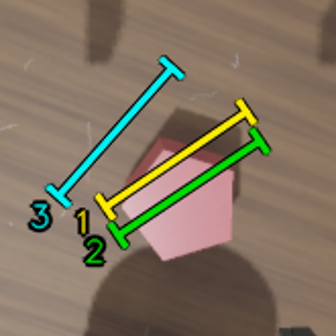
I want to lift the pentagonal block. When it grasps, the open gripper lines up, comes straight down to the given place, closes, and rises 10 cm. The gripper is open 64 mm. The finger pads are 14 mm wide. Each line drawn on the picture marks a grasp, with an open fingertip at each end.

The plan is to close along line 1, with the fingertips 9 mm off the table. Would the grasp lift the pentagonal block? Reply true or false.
true
